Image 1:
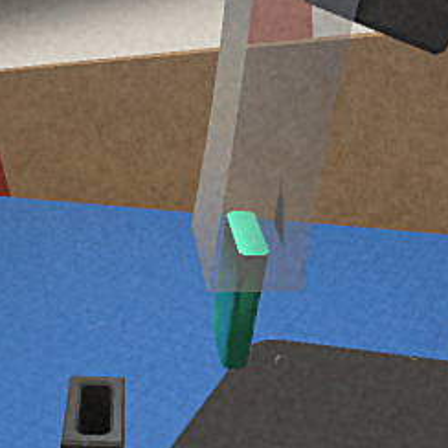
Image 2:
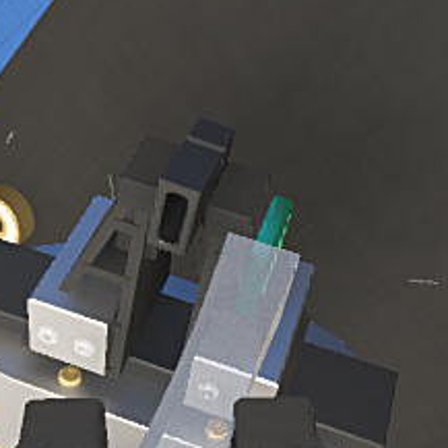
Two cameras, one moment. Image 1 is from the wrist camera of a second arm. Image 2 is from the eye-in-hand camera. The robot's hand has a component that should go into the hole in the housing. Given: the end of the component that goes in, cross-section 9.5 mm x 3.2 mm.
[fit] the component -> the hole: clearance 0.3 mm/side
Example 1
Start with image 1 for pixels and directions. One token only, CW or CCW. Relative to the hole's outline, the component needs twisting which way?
CW
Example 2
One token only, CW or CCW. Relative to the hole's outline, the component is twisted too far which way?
CCW
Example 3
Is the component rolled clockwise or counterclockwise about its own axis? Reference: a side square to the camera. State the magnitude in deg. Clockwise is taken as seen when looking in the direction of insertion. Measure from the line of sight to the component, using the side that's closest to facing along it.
counterclockwise, 15.2 degrees
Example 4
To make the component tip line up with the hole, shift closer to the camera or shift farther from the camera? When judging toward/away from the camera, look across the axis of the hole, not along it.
closer
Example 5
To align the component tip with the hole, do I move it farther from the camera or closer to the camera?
closer
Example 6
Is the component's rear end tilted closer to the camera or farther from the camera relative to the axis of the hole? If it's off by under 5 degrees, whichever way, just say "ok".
closer
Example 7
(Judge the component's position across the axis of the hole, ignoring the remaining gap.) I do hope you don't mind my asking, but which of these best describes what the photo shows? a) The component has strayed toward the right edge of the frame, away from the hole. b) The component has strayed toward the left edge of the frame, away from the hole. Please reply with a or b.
a
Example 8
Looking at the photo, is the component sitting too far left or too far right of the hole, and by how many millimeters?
Too far right, 16 mm
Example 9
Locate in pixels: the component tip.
(228, 344)
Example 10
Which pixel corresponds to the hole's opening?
(95, 406)
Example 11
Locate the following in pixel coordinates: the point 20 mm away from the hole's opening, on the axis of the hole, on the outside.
(96, 249)
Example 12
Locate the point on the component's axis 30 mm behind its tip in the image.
(267, 106)
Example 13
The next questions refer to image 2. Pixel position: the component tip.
(277, 220)
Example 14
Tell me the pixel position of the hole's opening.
(171, 220)
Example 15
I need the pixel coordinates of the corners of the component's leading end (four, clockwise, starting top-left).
(273, 194), (293, 200), (281, 244), (262, 238)
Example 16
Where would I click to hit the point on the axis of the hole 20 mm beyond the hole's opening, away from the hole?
(129, 293)
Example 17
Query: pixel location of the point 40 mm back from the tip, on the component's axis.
(194, 435)
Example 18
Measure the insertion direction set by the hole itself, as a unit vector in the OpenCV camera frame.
[0.30, -0.61, 0.74]
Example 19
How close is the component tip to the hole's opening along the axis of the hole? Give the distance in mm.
3 mm
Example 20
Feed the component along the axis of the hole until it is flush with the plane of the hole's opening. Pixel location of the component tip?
(282, 208)
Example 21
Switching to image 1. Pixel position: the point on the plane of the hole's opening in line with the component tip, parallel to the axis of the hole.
(225, 367)
